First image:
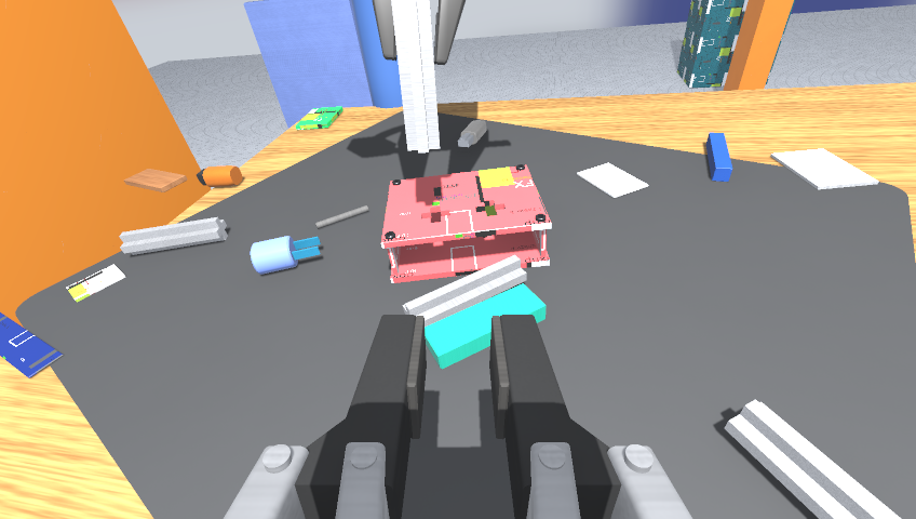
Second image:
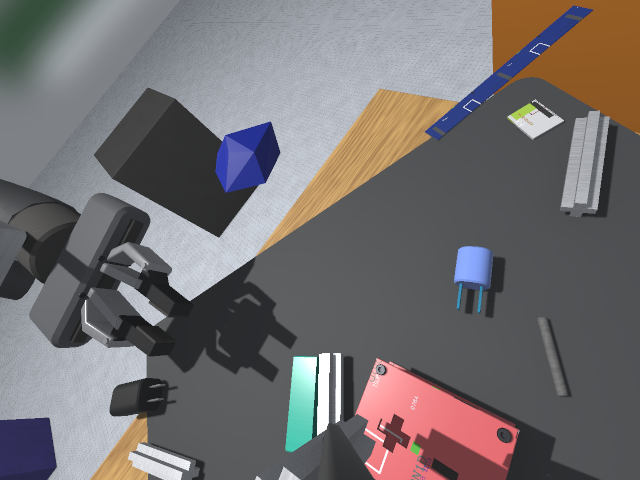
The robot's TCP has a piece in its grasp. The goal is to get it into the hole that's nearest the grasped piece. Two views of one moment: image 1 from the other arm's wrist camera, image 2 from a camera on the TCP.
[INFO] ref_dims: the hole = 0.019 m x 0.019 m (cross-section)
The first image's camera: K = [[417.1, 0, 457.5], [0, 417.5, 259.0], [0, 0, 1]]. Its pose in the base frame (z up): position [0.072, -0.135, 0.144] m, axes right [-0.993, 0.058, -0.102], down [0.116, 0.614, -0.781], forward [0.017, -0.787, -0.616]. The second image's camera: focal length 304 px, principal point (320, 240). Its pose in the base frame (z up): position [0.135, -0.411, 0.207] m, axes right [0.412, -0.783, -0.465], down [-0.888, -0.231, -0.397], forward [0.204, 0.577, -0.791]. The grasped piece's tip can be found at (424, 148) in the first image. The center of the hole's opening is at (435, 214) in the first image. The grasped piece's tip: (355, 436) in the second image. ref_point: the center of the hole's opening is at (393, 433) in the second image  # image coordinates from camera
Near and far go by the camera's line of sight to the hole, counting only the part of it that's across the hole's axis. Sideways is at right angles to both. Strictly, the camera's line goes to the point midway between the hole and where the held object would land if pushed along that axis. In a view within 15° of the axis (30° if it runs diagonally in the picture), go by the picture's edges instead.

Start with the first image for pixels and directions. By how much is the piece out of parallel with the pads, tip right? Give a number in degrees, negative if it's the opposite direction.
+8
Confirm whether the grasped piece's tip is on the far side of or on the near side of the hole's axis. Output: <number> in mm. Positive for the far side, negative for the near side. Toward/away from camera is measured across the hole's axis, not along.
-5
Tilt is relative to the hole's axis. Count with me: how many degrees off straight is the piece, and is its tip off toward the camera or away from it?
8 degrees, toward the camera.
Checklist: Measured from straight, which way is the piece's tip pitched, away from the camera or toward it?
The tip is pitched 8° toward the camera.
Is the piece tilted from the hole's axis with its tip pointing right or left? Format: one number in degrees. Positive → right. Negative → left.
-4
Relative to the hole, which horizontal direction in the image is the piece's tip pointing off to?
Left
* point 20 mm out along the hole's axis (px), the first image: (431, 187)
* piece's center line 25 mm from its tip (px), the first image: (419, 102)
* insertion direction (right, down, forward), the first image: [0.10, 0.78, 0.62]
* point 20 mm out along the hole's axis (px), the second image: (383, 436)
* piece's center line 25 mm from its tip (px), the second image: (338, 452)
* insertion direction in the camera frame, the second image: [0.47, 0.40, 0.79]
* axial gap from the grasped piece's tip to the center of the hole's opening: 48 mm
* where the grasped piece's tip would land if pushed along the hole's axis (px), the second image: (385, 427)
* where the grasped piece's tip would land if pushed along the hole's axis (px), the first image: (435, 218)
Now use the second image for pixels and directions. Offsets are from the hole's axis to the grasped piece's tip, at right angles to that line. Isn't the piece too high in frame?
Yes
